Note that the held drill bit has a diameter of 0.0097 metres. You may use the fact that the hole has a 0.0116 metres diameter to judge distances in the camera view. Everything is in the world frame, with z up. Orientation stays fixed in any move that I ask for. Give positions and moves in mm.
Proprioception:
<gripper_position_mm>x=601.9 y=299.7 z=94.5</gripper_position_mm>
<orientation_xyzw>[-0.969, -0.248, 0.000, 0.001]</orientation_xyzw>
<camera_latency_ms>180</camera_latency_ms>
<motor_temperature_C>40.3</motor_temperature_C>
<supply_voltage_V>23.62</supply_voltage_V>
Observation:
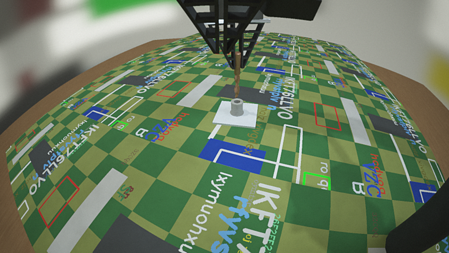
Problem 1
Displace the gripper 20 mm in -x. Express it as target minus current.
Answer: x=-20.0 y=0.0 z=0.0
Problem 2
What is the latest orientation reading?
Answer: [-0.969, -0.248, 0.000, 0.001]
